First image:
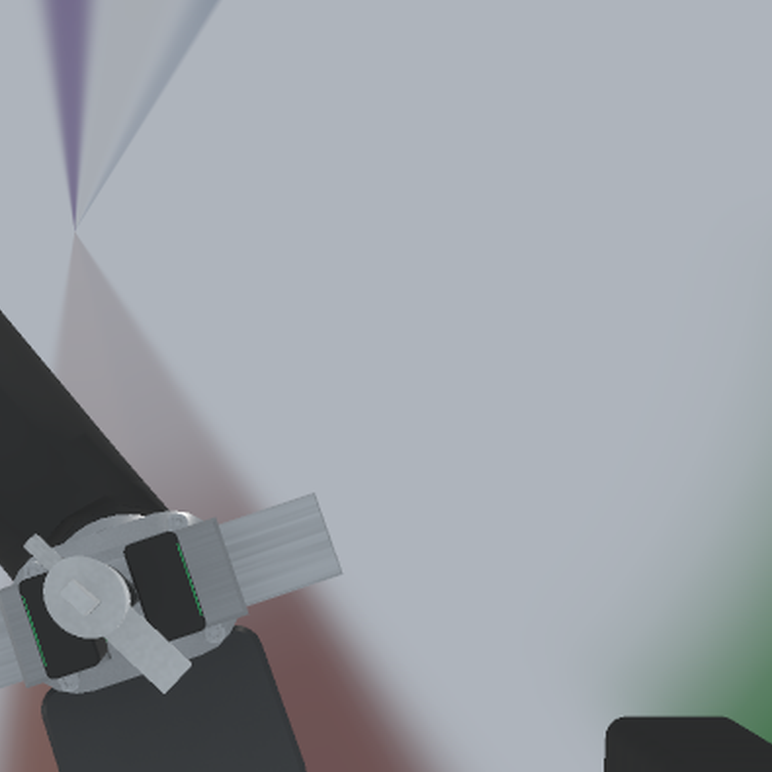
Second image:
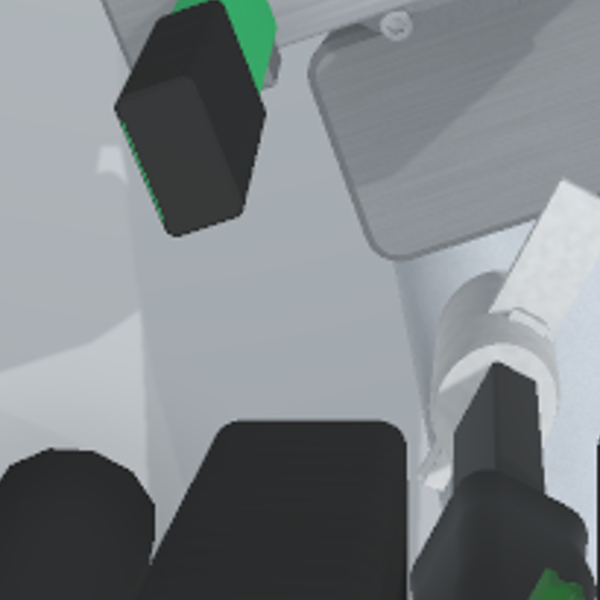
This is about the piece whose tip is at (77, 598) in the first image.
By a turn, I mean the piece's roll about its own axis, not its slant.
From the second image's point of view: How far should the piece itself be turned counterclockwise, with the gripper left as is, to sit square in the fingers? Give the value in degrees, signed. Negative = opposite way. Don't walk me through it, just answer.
+28
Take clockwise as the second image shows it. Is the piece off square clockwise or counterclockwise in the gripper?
Clockwise
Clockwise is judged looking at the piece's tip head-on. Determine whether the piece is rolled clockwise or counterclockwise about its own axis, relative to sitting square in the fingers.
Counterclockwise
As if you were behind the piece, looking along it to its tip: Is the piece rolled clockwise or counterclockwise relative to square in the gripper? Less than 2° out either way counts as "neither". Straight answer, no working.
Clockwise
